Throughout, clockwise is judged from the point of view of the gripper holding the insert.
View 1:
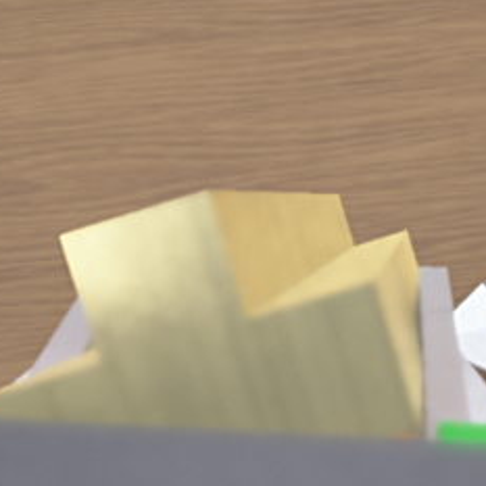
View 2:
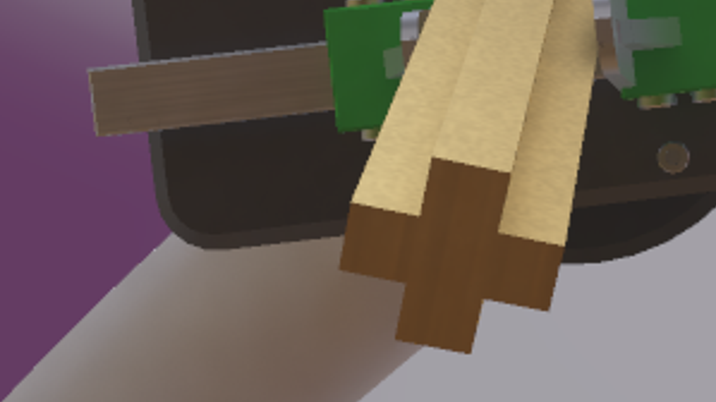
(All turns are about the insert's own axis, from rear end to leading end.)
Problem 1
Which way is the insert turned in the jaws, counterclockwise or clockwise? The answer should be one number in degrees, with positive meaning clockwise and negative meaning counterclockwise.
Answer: -20
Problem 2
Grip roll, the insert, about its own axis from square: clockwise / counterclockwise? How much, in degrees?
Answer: counterclockwise, 20°
